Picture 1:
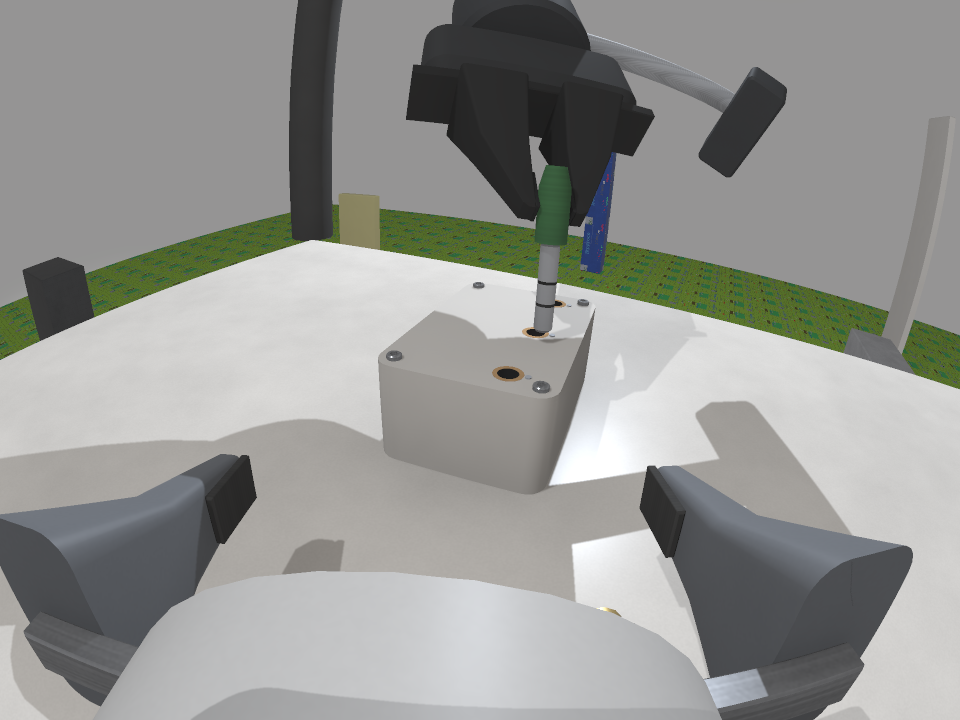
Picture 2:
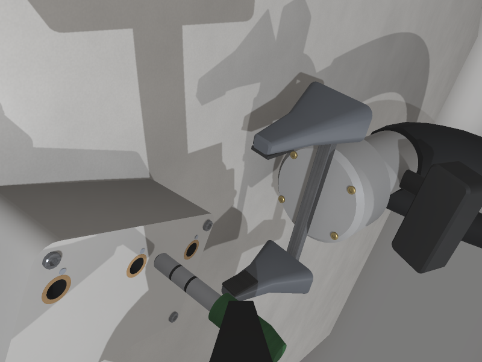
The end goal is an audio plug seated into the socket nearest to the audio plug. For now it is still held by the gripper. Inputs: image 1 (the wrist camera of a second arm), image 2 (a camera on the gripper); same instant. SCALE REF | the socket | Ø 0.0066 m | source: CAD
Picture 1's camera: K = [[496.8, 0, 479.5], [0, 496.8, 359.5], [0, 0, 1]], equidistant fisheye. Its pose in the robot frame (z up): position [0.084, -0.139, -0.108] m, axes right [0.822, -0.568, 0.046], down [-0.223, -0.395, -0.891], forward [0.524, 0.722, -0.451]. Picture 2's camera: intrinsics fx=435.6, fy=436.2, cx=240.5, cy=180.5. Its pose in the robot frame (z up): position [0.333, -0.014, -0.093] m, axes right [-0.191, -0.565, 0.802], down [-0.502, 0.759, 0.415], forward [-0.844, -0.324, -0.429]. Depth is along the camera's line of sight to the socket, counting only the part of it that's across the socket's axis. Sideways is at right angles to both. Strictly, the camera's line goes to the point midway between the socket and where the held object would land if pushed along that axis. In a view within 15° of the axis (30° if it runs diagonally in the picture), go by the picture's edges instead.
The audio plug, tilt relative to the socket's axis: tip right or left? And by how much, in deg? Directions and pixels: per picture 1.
0 degrees
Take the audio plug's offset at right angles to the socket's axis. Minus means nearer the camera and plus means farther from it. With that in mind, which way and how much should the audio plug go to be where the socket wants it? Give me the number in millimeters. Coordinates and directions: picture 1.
+6.7 mm
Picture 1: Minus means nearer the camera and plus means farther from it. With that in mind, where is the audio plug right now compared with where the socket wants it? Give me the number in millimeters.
-6.7 mm
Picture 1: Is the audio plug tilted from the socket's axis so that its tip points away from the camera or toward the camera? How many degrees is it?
Toward, 4 degrees
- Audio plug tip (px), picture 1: [542, 330]
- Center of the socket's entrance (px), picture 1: [535, 332]
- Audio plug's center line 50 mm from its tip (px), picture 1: [555, 180]
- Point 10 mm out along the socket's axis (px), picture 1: [538, 306]
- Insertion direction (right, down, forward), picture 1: [-0.05, 0.89, 0.45]
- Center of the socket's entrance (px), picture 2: [136, 265]
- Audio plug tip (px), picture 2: [158, 259]
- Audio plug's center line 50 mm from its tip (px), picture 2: [267, 344]
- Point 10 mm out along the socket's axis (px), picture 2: [157, 280]
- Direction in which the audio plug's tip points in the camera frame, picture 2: [-0.76, -0.43, 0.49]
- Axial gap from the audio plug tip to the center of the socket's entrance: 3.8 mm
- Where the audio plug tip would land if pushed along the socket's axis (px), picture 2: [151, 253]
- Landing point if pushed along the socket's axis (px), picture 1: [541, 341]
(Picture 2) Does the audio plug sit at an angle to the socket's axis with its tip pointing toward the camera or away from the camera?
Away
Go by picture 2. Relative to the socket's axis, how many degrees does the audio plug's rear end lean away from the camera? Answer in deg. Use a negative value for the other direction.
-3
